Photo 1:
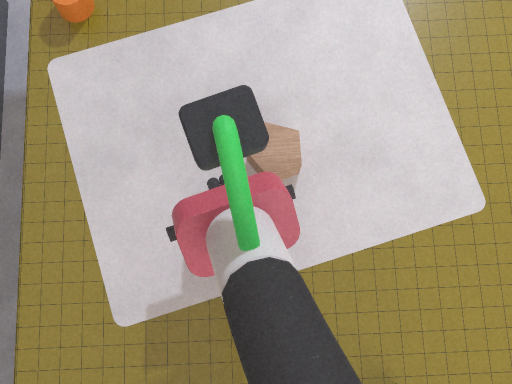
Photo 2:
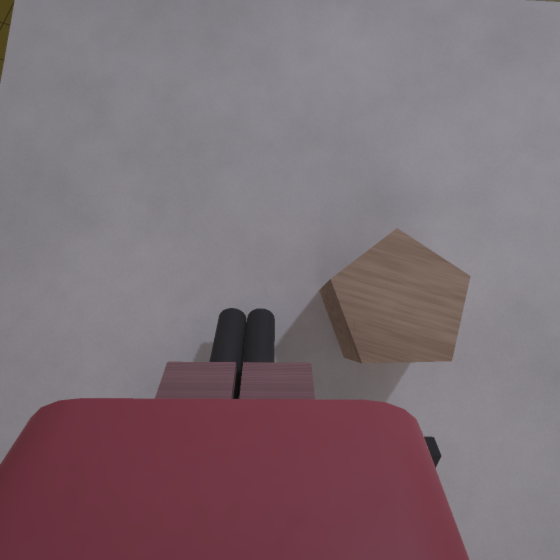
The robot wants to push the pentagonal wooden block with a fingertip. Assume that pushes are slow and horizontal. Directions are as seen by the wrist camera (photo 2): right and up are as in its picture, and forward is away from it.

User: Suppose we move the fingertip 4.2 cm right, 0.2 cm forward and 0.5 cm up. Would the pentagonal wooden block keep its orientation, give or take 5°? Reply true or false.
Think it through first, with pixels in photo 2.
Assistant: The push goes from (246, 320) to (355, 308).
In photo 2, it goes mostly right.
The center of mass is at (388, 304).
The push's line passes through the center of mass.
Pushing right, through the center of mass, slides it with almost no turn.
Answer: true

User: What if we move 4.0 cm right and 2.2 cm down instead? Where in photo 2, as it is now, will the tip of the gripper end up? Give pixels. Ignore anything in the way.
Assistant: (351, 378)
